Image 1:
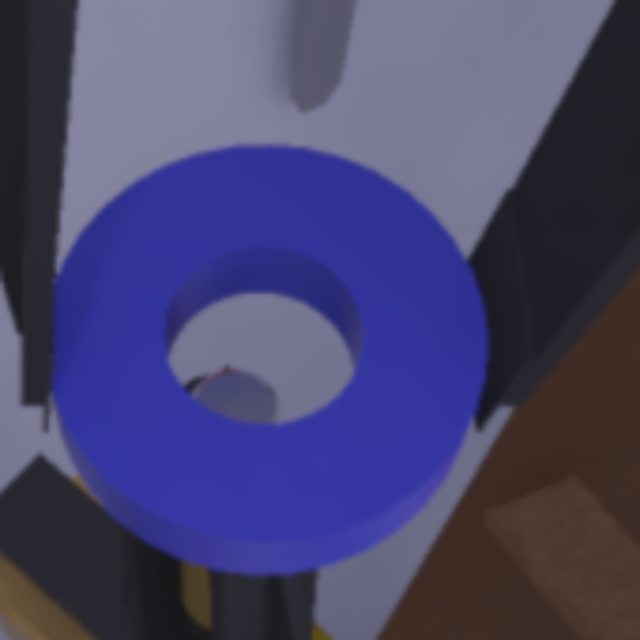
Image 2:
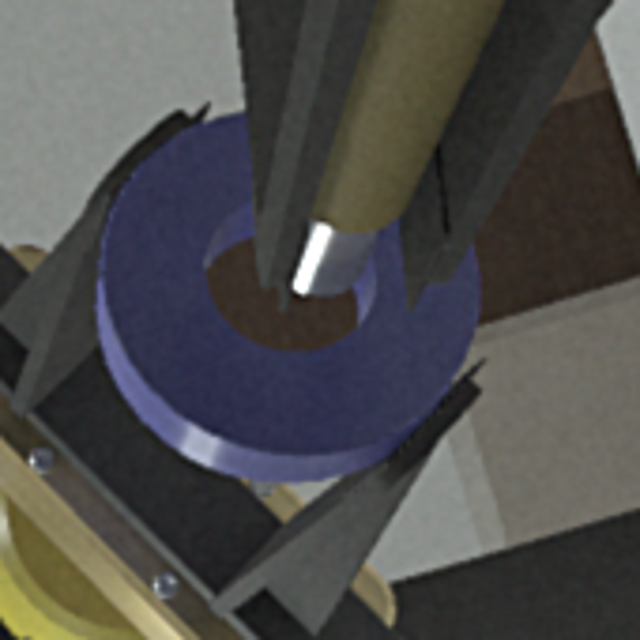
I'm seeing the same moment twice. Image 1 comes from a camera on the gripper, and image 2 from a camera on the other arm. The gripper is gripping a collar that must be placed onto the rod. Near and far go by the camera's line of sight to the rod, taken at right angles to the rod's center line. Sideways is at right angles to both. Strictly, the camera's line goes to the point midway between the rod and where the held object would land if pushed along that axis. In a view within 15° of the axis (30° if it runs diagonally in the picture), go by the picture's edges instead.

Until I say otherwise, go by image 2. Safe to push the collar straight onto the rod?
Yes. It's lined up and straight, so push it straight on.

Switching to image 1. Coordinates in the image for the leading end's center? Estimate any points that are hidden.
(259, 376)

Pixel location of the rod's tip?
(233, 409)

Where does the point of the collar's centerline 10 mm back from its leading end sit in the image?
(262, 340)

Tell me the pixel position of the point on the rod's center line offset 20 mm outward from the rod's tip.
(237, 340)

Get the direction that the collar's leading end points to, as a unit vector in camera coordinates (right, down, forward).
[0.09, 0.39, 0.92]

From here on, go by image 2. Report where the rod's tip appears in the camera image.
(319, 254)

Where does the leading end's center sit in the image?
(290, 272)

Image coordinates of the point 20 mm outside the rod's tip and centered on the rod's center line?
(295, 315)

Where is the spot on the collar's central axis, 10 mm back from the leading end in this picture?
(279, 302)

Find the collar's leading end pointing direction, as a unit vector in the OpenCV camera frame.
[0.02, -0.42, -0.91]

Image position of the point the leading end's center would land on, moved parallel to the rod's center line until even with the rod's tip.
(302, 240)

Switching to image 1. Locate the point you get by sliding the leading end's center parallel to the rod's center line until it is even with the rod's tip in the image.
(256, 409)
